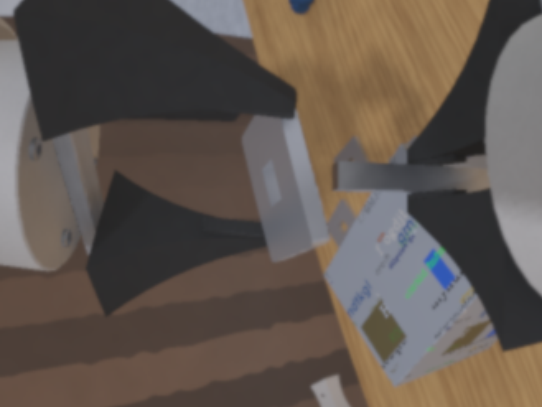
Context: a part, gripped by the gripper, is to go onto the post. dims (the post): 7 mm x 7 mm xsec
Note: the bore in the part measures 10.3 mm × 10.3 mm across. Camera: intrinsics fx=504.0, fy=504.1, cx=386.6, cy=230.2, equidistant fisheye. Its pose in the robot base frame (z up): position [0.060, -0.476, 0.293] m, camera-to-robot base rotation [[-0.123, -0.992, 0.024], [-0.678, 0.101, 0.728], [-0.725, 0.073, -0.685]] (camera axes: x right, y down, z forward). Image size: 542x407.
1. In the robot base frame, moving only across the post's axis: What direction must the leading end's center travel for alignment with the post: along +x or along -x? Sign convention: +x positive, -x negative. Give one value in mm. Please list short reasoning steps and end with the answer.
Move down in the image ≈ -1.4 mm, along [-0.98, 0.20, 0.03]
Move farther from the camera ≈ -4.5 mm, along [0.17, 0.90, -0.40]
x: -1.4 × -0.98 + -4.5 × 0.17 = 0.6 mm
Answer: 0.6
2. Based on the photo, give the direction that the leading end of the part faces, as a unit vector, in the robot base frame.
[0.13, -0.25, -0.96]
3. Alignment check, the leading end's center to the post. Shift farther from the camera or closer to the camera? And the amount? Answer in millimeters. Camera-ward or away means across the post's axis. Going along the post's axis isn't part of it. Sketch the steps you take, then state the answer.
Leading end at (287, 180), post at (335, 176)
Gap along the axis ≈ 11.6 mm
Pushed straight on, it lands at (330, 181)
Its miss has a component of 4.1 px farther from the camera
Scale that way ≈ 0.91 px/mm
Offset = 4.1 / 0.91 = 4.5 mm
Answer: closer, 4.5 mm
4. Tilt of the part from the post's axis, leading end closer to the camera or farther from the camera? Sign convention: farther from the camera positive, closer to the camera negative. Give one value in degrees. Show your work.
If it were straight, the part would be seen about 81° from end-on
It's seen about 71° from end-on
Its rear end leans 81 - 71 = 10° closer to the camera, so its leading end points farther from the camera
Answer: 10
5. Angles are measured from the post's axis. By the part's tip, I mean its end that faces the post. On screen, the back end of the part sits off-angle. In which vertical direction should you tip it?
Up
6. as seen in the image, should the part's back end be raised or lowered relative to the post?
it should be raised.
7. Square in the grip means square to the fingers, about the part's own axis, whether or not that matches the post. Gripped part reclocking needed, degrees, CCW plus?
+27°
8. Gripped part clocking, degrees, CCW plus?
-27°
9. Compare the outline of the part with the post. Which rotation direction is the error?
Counterclockwise
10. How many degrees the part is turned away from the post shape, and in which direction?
8° counterclockwise
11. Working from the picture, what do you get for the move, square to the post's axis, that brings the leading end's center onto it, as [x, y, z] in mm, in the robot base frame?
[0.6, -4.3, 1.7]
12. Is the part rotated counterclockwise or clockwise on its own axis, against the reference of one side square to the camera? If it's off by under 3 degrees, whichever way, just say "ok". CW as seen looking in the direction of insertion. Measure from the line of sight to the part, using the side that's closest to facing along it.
counterclockwise
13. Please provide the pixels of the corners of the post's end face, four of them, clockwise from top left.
(332, 164), (338, 161), (338, 188), (331, 191)
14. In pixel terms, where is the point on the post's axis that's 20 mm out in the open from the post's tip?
(257, 174)
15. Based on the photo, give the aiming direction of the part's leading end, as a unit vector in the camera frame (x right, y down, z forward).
[0.85, -0.22, 0.47]
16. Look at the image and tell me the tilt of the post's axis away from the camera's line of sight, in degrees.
76 degrees
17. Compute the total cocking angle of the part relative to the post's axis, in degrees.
16 degrees
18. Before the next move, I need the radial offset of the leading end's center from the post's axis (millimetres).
4.7 mm
